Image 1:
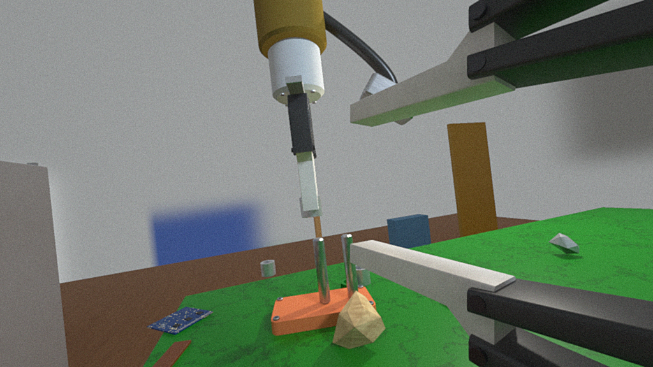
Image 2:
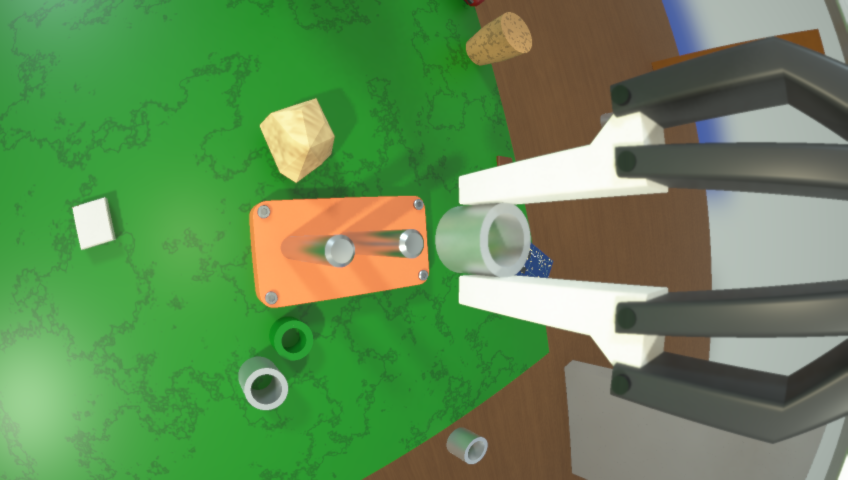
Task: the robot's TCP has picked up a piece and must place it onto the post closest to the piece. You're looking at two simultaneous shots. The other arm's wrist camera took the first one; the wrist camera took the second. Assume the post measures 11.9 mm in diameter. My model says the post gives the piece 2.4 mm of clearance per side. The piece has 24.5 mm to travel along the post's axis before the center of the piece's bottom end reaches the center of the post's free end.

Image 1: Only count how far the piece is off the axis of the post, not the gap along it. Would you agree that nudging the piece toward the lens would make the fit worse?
Yes
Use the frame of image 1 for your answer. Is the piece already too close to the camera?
Yes
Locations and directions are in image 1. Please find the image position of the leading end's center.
(312,216)
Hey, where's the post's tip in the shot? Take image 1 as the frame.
(318,238)
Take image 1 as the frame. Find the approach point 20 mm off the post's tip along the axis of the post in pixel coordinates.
(315,219)
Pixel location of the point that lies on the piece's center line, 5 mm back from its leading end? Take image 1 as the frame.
(311,211)
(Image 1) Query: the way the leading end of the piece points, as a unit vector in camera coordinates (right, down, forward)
[0.12, 0.99, -0.02]
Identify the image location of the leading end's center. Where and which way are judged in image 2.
(461,239)
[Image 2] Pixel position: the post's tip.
(414,243)
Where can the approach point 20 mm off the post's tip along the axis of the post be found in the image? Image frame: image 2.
(445,244)
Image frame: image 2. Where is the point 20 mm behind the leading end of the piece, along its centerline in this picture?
(503,240)
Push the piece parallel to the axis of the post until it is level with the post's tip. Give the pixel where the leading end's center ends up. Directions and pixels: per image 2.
(421,239)
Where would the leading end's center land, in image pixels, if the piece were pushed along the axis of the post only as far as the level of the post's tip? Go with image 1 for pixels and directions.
(314,239)
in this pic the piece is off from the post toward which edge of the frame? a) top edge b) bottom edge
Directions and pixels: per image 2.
a
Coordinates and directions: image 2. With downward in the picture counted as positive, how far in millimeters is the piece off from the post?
-2 mm
